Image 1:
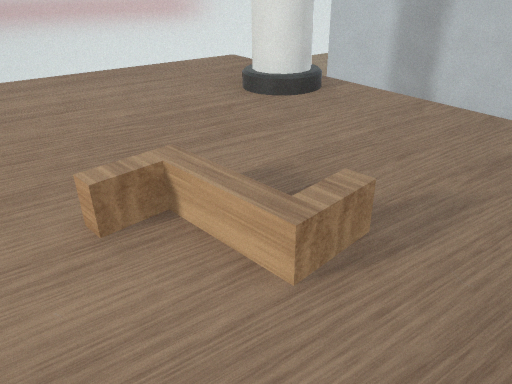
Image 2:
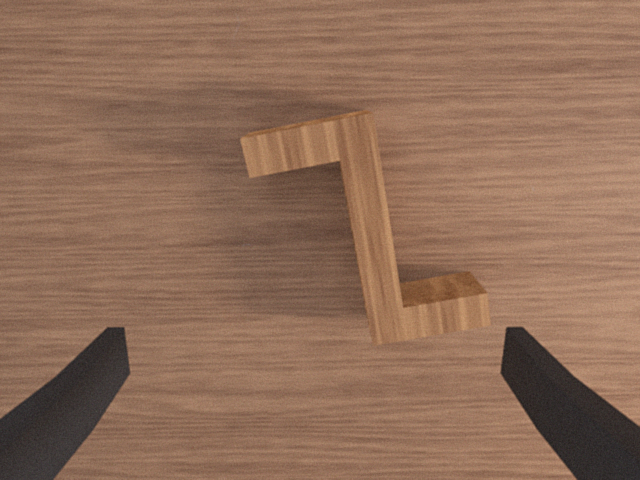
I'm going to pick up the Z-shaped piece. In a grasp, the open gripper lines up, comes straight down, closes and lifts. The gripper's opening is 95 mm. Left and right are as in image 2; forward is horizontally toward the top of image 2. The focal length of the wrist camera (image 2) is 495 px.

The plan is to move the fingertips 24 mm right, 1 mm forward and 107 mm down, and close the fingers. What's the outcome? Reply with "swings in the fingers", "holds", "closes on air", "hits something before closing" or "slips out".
holds
